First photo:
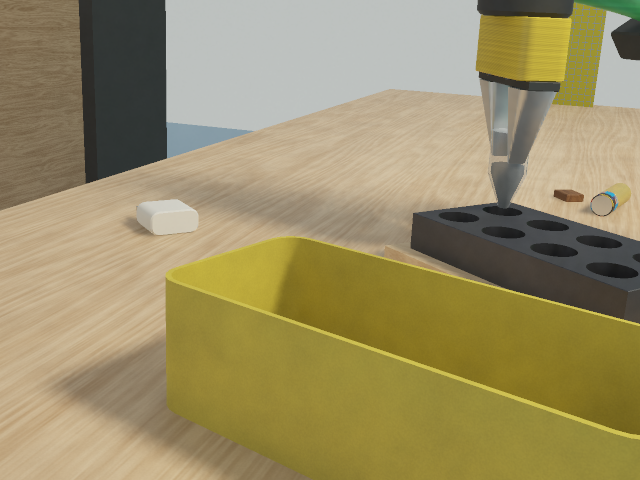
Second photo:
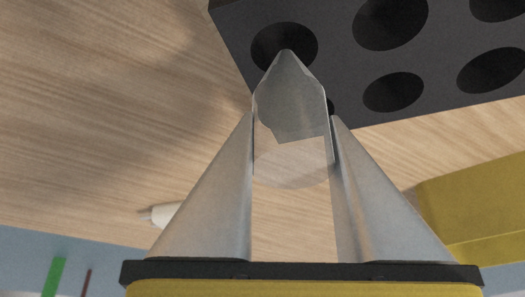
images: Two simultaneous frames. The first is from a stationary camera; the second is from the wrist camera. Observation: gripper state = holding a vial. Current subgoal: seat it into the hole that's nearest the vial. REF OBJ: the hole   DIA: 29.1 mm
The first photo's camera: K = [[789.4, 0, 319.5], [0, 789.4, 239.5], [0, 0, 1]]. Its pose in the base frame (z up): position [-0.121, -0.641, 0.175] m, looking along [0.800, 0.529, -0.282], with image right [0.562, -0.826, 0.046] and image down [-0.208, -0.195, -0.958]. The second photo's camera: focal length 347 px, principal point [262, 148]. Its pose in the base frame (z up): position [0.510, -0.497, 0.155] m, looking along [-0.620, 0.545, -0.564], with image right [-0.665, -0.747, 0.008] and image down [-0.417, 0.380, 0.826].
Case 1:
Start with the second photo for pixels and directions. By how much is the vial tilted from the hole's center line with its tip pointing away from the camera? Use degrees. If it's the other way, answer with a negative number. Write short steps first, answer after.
If it were straight, the vial would be seen about 41° from end-on
It's seen about 41° from end-on
Its back end leans 41 - 41 = 0°
Answer: 0
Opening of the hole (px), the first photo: [502, 211]
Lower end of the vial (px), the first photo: [503, 207]
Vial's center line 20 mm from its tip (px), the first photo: [506, 180]
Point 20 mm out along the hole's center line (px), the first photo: [505, 184]
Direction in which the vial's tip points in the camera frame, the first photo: [-0.05, 0.96, 0.28]
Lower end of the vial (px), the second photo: [285, 55]
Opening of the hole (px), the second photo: [284, 50]
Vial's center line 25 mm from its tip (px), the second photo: [288, 99]
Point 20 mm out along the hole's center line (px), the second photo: [286, 84]
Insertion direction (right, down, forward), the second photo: [-0.01, -0.83, 0.56]
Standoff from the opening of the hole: 3.0 mm
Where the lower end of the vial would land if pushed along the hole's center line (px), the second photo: [285, 50]
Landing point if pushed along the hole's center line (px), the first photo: [502, 211]
